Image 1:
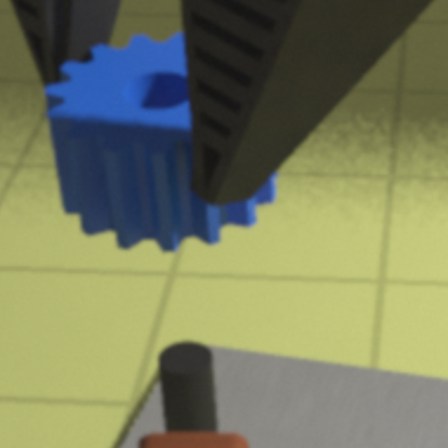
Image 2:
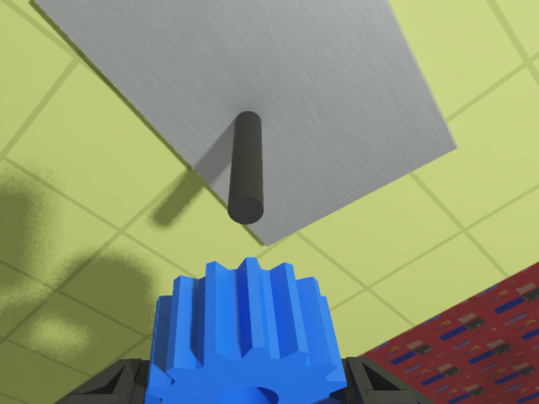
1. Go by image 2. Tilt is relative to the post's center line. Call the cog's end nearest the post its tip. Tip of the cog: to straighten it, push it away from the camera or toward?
Away
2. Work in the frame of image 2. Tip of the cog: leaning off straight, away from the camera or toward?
Toward
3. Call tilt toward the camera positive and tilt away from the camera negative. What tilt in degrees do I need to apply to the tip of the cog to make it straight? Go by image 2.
-3°
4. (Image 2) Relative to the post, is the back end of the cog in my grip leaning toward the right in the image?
Yes
